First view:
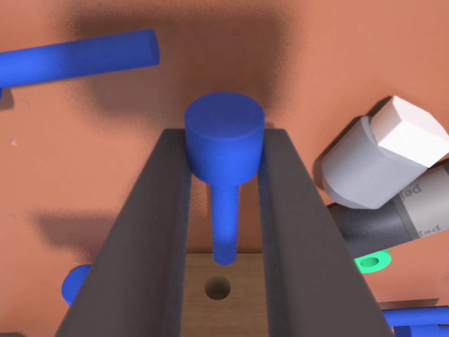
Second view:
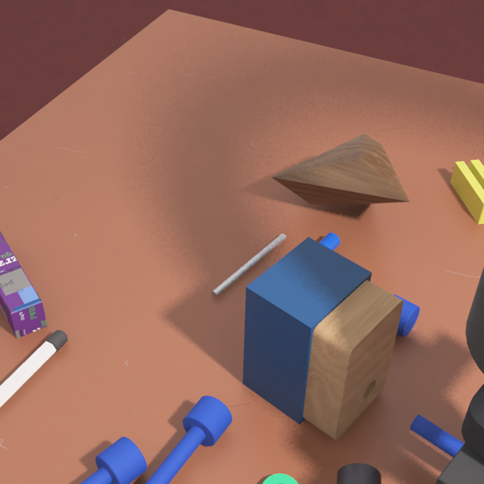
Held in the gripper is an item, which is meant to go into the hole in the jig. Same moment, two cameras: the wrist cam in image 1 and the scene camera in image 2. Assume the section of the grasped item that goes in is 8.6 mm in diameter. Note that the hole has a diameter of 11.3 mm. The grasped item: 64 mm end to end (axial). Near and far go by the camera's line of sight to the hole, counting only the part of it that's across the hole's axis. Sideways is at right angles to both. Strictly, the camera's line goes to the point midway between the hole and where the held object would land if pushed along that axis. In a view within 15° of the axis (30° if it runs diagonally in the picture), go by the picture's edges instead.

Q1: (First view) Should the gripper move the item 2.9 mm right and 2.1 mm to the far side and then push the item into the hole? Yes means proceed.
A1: No. That move goes the wrong way. Move the item 2.9 mm left and 2.1 mm to the far side. Then slide it straight in.

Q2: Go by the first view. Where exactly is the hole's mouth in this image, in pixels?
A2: [217, 287]

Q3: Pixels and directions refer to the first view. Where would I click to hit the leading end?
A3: [224, 255]

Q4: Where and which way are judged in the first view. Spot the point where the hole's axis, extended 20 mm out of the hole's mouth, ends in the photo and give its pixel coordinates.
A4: [216, 262]

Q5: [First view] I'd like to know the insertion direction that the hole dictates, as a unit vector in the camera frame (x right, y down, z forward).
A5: [0.00, 0.71, 0.70]

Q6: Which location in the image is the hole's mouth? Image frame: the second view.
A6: [369, 389]

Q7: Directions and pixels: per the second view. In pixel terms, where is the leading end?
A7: [414, 421]

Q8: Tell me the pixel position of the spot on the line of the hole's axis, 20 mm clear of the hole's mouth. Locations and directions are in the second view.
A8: [402, 411]

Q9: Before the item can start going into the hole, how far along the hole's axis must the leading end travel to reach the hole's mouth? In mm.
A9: 28.5 mm

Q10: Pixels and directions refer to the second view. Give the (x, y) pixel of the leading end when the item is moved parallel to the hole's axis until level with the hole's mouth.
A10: [366, 390]

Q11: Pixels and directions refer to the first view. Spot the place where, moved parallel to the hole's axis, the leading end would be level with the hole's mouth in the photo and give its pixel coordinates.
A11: [224, 292]
